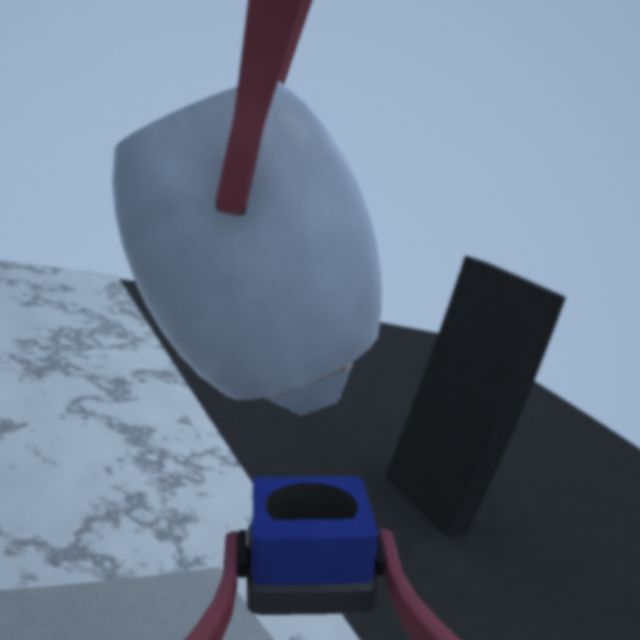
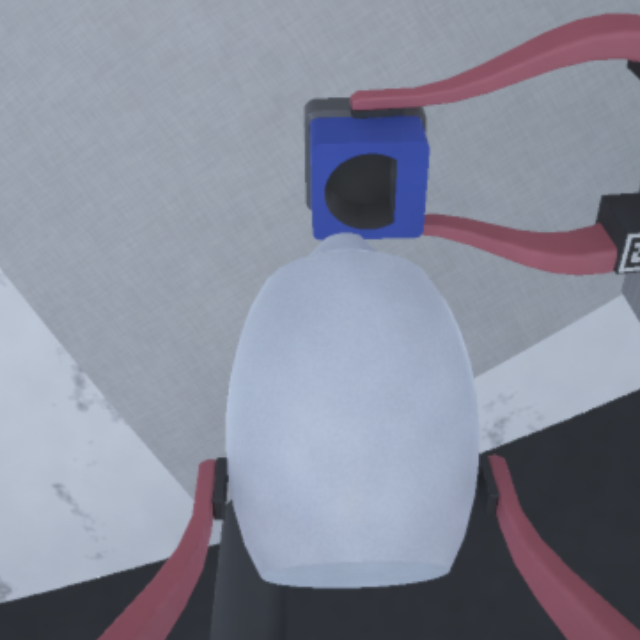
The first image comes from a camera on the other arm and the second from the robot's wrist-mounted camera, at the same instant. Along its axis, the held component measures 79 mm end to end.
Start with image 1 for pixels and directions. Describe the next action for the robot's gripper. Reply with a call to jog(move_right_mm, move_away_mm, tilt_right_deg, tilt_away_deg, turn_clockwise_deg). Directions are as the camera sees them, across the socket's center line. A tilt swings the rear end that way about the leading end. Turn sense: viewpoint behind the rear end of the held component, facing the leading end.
jog(-0.8, -8.4, 22, 2, -1)
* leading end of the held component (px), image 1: x=318, y=404
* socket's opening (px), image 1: x=311, y=505
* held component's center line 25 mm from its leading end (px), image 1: x=282, y=316
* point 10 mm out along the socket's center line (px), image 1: x=313, y=471
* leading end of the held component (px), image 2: x=344, y=245
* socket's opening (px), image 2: x=369, y=192
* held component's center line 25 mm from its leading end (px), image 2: x=348, y=340
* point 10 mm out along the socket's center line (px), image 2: x=373, y=214
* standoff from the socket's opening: 25 mm
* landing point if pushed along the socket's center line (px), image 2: x=338, y=188
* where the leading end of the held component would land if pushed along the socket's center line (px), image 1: x=315, y=489
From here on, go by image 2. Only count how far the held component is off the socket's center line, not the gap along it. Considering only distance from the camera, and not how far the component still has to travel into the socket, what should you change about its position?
Move it farther from the camera
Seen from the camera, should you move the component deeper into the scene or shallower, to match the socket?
Deeper
